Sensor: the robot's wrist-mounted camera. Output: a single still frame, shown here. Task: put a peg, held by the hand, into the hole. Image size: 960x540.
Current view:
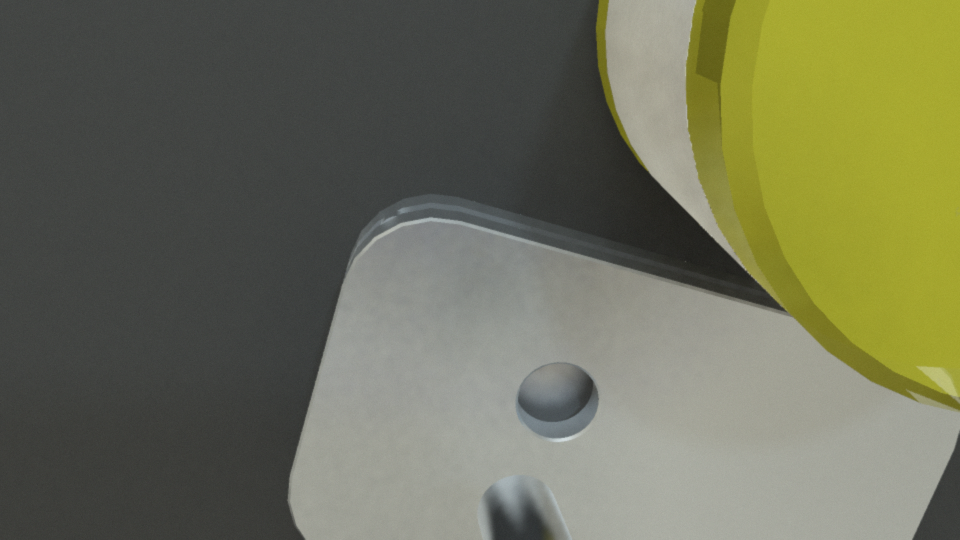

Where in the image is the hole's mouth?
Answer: (558, 402)
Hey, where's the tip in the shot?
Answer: (516, 511)
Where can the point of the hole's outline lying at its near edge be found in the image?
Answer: (550, 365)
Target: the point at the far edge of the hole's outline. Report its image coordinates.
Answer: (566, 438)
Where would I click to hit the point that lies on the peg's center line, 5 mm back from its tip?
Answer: (524, 533)
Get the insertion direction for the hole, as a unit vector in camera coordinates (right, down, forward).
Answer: [-0.04, -0.29, 0.96]
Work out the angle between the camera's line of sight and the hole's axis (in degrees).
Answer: 25.0 degrees
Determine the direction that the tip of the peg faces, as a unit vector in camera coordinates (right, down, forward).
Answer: [-0.13, -0.28, 0.95]
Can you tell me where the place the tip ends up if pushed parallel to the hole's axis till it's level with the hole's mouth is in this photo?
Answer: (499, 397)
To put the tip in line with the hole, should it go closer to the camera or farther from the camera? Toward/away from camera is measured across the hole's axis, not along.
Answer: Farther
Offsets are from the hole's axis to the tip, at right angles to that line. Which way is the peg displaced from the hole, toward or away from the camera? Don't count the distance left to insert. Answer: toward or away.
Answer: toward
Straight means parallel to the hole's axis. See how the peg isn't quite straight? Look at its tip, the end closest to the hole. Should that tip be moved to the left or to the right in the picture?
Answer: Right
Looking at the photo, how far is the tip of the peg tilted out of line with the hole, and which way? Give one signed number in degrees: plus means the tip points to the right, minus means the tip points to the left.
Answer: -5.2°
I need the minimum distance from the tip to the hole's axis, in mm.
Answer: 8.6 mm
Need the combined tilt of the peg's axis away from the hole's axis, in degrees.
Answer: 5.2 degrees
